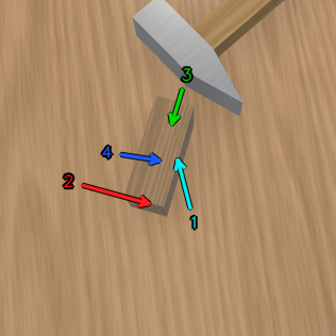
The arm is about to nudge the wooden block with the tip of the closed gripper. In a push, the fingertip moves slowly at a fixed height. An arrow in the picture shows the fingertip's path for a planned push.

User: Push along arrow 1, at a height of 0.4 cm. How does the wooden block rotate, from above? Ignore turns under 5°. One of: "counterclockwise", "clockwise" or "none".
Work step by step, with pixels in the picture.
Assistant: The push goes from [190, 207] to [177, 160].
In the picture, it goes mostly up.
The center of mass is at [161, 157]. Projected to the push's height, it's at [163, 163].
The push's line passes right of the center of mass.
Pushing up, right of the center of mass, turns it counterclockwise.
Answer: counterclockwise
